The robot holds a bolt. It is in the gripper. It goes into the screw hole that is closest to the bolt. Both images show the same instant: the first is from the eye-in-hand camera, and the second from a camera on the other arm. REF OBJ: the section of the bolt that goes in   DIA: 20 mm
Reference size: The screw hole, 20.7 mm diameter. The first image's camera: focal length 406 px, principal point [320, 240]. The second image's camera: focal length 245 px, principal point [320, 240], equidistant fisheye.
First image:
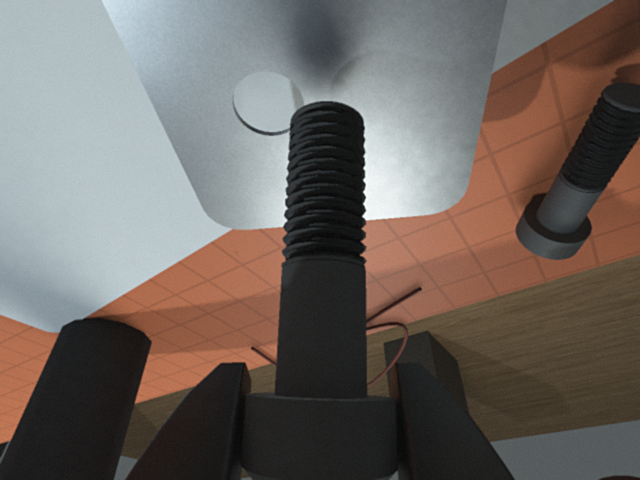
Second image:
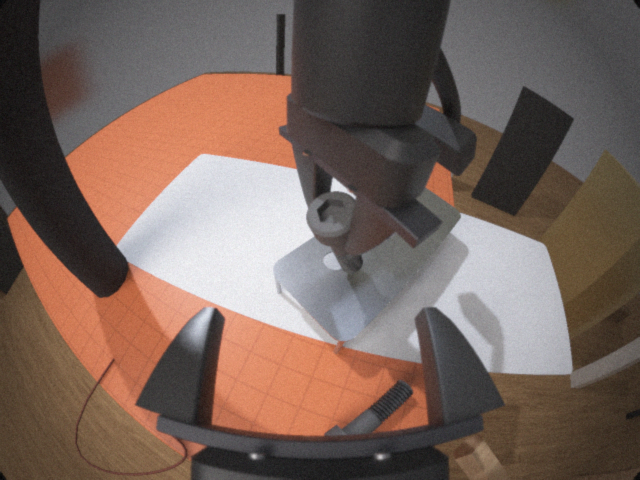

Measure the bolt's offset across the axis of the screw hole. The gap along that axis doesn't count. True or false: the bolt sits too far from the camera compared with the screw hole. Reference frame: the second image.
False
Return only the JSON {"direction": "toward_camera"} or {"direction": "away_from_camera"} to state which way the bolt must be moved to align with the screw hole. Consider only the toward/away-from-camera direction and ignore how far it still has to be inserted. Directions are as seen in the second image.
{"direction": "away_from_camera"}
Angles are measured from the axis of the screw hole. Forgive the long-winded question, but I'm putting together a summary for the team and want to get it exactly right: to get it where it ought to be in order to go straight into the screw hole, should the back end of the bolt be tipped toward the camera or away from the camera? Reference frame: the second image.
Away
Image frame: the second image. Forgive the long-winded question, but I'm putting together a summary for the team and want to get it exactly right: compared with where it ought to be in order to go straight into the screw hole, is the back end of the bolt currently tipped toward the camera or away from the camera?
Toward
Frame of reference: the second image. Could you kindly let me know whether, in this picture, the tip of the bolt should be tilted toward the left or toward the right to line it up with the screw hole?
The tip should be tilted toward the left.
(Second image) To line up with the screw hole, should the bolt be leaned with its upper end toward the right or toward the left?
Its upper end should be leaned toward the right.
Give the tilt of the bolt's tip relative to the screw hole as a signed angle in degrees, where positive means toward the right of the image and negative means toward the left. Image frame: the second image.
+15°
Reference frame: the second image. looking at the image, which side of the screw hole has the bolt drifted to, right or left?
right
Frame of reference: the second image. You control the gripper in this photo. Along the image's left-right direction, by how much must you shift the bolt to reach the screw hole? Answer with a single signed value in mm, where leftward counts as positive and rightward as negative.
+15 mm
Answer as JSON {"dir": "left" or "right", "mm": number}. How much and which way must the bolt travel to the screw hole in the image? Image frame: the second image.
{"dir": "left", "mm": 15}
